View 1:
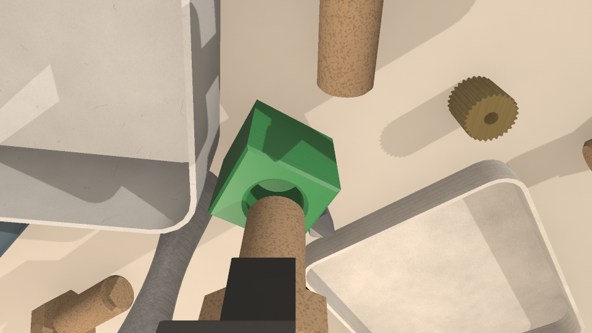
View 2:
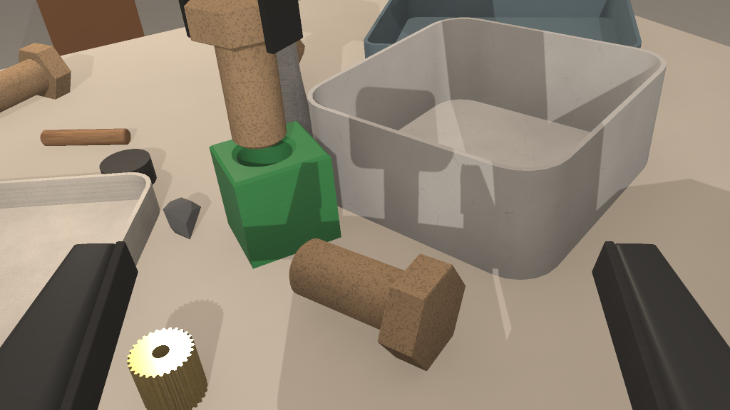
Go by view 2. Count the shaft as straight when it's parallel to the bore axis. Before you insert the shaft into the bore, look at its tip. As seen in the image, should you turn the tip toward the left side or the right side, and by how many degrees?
The right side, 2 degrees

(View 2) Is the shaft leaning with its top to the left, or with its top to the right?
Top to the right

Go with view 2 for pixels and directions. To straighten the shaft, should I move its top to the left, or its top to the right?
Top to the left
